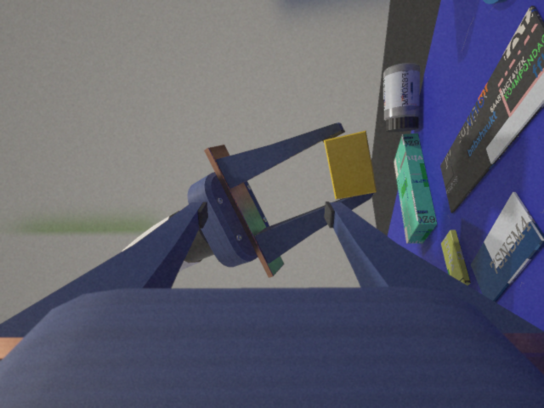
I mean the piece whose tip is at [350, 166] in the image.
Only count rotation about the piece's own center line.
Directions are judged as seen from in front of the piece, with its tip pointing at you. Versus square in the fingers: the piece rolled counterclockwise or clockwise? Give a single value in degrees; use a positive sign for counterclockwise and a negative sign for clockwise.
-14
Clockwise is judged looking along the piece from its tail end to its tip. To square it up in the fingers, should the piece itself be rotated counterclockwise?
No
